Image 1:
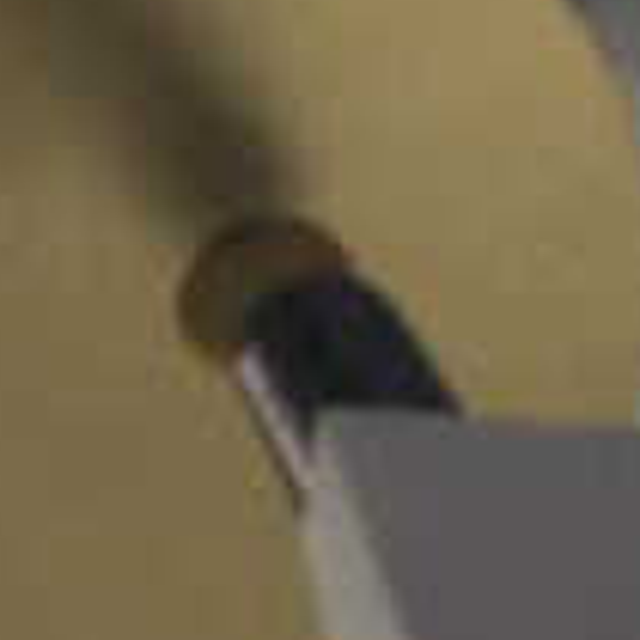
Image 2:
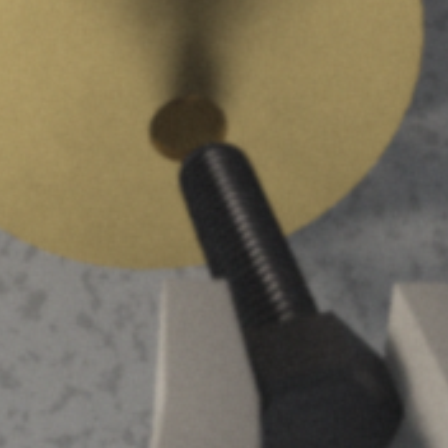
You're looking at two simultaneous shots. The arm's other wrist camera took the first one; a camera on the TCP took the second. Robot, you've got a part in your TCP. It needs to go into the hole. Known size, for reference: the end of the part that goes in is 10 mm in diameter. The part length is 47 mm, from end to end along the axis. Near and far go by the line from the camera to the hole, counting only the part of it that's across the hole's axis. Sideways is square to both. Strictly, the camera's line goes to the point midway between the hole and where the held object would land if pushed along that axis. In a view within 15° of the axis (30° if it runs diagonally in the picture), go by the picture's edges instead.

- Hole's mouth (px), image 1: (267, 298)
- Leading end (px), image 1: (319, 350)
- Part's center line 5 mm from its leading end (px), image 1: (341, 390)
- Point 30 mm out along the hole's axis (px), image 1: (423, 599)
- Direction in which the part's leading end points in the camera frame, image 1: [-0.10, -0.29, 0.95]
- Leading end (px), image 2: (214, 172)
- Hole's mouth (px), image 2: (188, 130)
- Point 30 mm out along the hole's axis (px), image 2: (219, 273)
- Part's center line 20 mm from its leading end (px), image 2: (252, 267)
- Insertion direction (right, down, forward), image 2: [-0.01, -0.47, 0.88]
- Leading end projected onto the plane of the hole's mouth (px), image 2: (204, 130)
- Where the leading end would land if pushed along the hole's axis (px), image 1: (273, 264)
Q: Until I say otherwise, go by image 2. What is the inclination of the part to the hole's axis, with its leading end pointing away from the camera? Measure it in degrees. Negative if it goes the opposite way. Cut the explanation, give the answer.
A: +1
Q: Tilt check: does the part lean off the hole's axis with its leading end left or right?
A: Left
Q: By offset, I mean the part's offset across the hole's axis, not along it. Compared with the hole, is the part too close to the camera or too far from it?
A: Too far
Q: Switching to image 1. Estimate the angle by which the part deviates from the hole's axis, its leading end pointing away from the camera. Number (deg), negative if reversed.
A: +5
